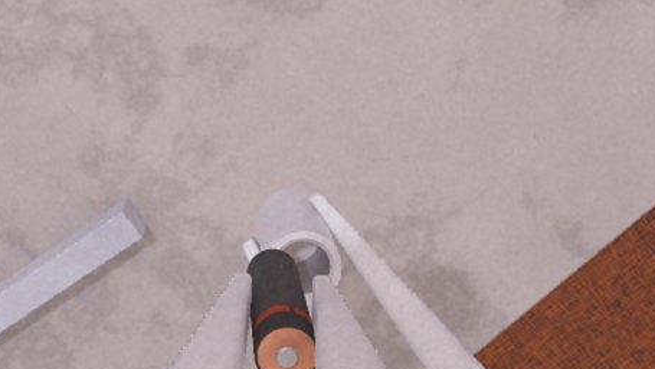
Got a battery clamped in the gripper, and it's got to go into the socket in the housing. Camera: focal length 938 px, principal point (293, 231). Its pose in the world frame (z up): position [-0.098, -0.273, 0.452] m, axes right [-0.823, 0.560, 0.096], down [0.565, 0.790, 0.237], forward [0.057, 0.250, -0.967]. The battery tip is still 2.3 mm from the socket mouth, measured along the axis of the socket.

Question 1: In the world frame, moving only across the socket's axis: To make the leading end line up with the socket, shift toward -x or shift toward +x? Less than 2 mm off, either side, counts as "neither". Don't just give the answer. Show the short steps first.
Move to the right ≈ 6.3 mm, along [-0.93, 0.37, 0.02]
Move further from the camera ≈ 1.5 mm, along [0.37, 0.93, -0.02]
x: 6.3 × -0.93 + 1.5 × 0.37 = -5.3 mm
Answer: -x
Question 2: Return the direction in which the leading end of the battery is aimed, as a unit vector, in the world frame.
[-0.03, 0.00, -1.00]
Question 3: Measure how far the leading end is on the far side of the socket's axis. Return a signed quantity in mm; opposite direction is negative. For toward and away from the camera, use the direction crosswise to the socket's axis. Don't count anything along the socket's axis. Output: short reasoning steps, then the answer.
Leading end at (272, 272), socket at (303, 269)
Gap along the axis ≈ 2.3 mm
Pushed straight in, it lands at (271, 269)
Its miss has a component of 6.7 px nearer to the camera
Scale that way ≈ 4.61 px/mm
Offset = 6.7 / 4.61 = 1.5 mm
Answer: -1.5
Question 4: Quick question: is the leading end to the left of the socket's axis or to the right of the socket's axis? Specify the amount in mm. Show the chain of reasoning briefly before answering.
Leading end at (272, 272), socket at (303, 269)
Gap along the axis ≈ 2.3 mm
Pushed straight in, it lands at (271, 269)
Its miss has a component of 30.6 px to the left
Scale that way ≈ 4.83 px/mm
Offset = 30.6 / 4.83 = 6.3 mm
Answer: Left, 6.3 mm
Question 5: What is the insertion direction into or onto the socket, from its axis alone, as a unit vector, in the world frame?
[-0.03, 0.00, -1.00]
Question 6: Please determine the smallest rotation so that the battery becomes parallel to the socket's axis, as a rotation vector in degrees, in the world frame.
[0, 0, 0]
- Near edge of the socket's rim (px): (297, 243)
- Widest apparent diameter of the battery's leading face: 49 px
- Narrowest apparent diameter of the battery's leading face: 47 px
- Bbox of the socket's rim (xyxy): [275, 242, 330, 295]
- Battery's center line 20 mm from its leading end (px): (278, 305)
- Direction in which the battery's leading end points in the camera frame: [-0.08, -0.26, 0.96]
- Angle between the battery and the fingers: 4°
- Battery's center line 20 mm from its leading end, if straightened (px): (278, 305)
